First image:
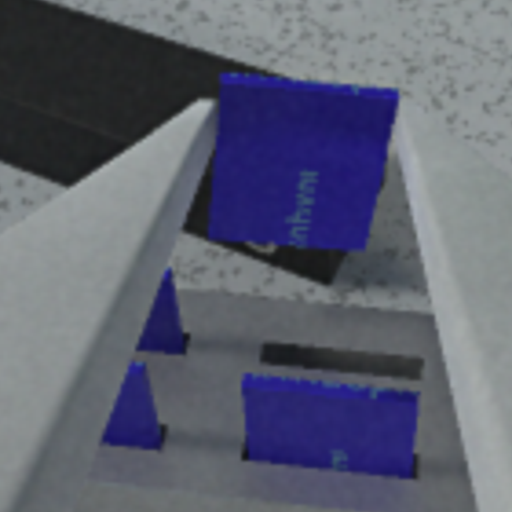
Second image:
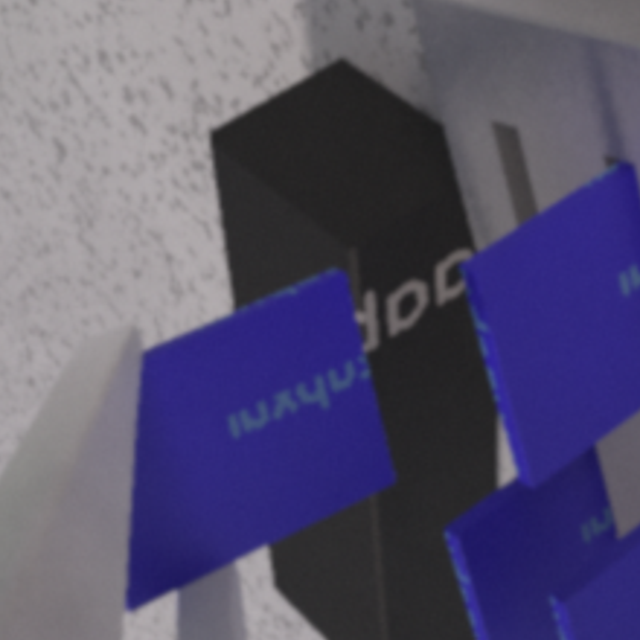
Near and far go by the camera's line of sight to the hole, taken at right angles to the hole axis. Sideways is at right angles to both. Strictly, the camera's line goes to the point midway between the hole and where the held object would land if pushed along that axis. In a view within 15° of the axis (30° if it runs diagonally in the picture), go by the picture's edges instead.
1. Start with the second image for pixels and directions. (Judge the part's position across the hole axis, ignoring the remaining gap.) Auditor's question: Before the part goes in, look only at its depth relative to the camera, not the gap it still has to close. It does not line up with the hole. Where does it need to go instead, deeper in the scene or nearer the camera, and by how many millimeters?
Nearer the camera, 12.2 mm
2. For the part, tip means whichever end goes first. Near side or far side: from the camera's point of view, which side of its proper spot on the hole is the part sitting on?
Far side
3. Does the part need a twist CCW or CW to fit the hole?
It needs a 7° twist CW.
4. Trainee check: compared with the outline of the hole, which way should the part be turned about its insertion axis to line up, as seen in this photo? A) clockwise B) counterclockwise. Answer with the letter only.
A
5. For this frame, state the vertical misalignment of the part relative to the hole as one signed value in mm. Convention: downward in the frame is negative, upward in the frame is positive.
-2.8 mm
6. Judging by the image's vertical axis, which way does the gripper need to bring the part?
Up
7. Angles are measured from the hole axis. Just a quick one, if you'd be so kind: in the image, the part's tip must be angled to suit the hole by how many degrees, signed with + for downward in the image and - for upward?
-8°
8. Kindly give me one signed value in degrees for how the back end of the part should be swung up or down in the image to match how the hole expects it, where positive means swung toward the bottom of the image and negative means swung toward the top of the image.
+8°
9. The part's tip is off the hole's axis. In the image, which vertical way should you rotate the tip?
Up
